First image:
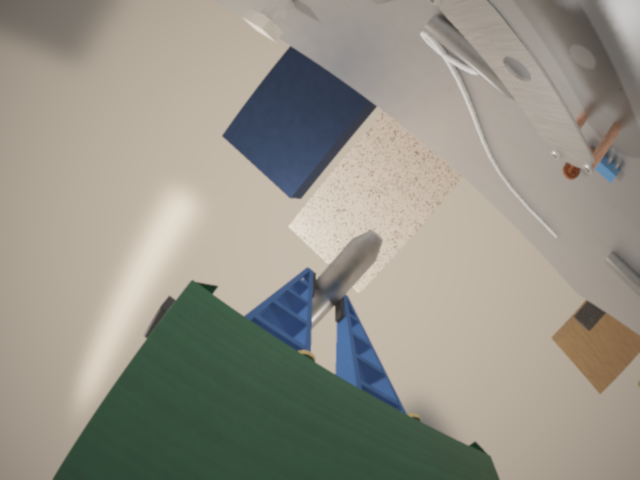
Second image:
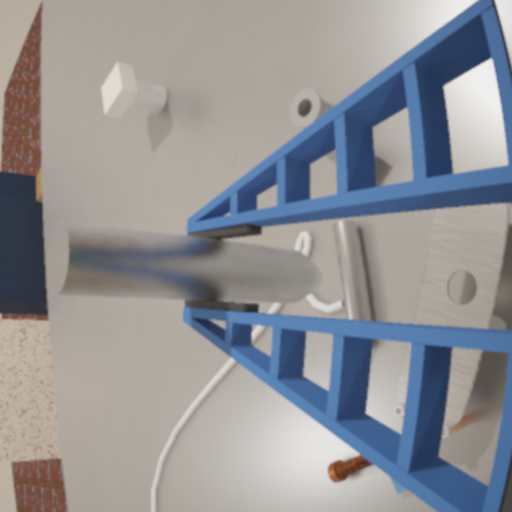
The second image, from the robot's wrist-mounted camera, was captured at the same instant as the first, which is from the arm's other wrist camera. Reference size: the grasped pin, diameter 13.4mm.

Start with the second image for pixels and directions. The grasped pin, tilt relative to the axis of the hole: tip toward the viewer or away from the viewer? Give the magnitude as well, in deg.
0.1° toward

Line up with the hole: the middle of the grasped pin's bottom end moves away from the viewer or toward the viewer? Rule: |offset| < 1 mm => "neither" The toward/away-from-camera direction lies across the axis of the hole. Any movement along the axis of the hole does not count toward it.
toward

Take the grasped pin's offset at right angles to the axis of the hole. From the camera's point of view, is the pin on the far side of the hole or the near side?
The far side

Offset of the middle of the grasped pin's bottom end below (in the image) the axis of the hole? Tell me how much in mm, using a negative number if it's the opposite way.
2.2

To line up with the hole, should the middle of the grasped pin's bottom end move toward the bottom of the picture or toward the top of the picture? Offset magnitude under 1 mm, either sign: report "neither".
up

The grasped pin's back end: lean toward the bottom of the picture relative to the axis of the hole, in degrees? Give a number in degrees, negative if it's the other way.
0.3
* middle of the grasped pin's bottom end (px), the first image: (377, 235)
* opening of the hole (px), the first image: (516, 69)
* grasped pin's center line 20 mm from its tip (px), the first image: (345, 270)
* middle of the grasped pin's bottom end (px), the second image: (313, 278)
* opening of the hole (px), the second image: (461, 287)
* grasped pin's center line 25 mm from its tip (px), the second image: (240, 272)
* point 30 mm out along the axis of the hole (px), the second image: (430, 283)
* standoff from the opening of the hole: 88.6 mm
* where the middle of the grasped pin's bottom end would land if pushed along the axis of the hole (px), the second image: (450, 291)
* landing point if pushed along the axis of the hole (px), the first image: (513, 73)
